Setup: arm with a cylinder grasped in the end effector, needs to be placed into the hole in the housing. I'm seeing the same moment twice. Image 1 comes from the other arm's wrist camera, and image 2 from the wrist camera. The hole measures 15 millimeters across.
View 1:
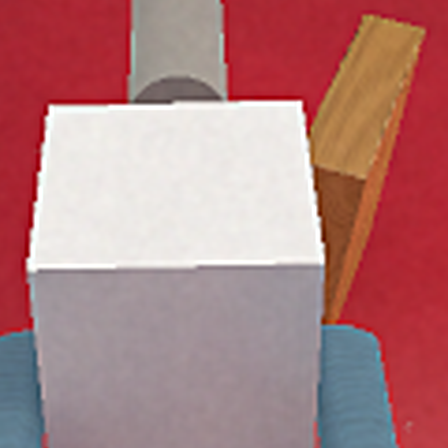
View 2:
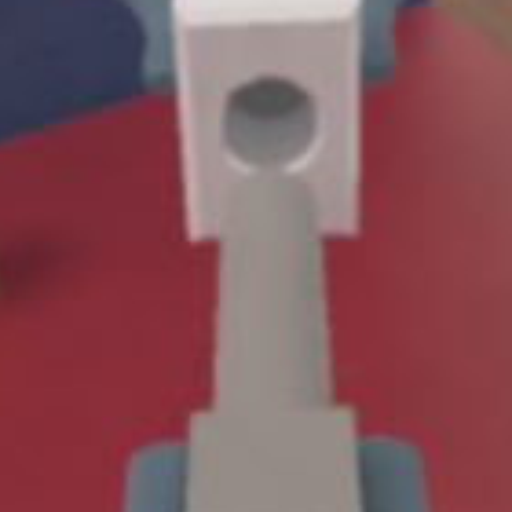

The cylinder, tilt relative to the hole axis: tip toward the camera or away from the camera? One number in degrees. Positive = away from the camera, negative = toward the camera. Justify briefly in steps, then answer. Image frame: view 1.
Tip at (177, 121)
30 mm back along its center line: (177, 17)
If it were straight, that would be at (177, 17)
The difference has a component of 0.0 px toward the camera
At about 6.35 px/mm, that's 0.0 / 6.35 = 0.0 mm
Its rear end leans asin(0.0 / 30) = 0° that way
Final answer: 0
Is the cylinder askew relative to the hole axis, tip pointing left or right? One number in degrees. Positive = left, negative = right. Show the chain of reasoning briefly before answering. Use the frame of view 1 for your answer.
Tip at (177, 121)
30 mm back along its center line: (177, 17)
If it were straight, that would be at (177, 17)
The difference has a component of 0.0 px right
At about 6.84 px/mm, that's 0.0 / 6.84 = 0.0 mm
Its rear end leans asin(0.0 / 30) = 0° that way
Final answer: 0
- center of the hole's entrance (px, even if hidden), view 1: (179, 234)
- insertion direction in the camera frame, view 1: [-0.02, 0.65, -0.76]
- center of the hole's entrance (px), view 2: (269, 127)
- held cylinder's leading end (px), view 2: (270, 211)
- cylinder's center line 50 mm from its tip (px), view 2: (273, 437)
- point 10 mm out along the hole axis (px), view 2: (269, 158)
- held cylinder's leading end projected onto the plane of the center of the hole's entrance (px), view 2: (269, 127)
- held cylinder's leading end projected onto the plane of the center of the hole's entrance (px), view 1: (179, 234)
